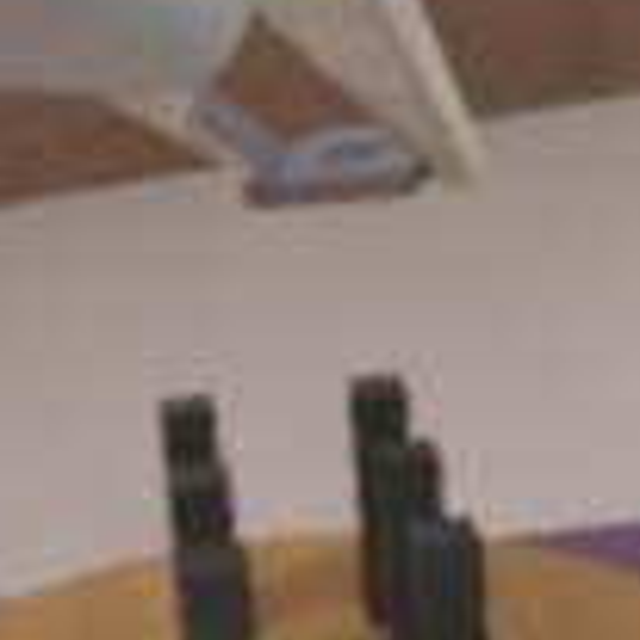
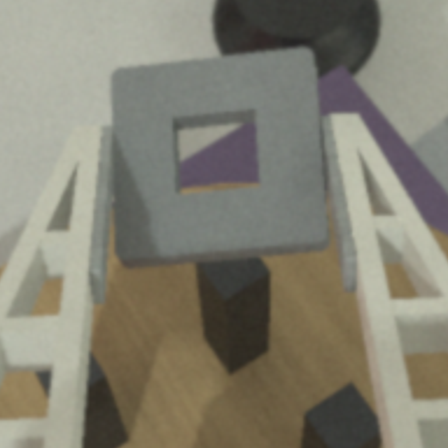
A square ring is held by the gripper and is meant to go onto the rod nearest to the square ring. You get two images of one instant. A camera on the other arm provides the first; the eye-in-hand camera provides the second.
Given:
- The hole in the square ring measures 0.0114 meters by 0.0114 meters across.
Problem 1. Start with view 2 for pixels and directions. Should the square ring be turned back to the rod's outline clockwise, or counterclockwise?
counterclockwise

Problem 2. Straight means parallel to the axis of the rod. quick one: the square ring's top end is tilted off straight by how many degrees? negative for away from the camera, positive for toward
+3.6°

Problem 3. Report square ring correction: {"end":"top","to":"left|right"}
{"end":"top","to":"right"}

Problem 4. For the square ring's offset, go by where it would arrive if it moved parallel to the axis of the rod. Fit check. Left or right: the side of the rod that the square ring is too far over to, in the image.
Left

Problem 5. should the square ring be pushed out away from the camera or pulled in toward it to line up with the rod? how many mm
pulled in toward the camera, 1.4 mm

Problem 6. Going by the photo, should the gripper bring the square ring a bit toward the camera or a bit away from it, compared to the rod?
A bit toward the camera, 1.4 mm.
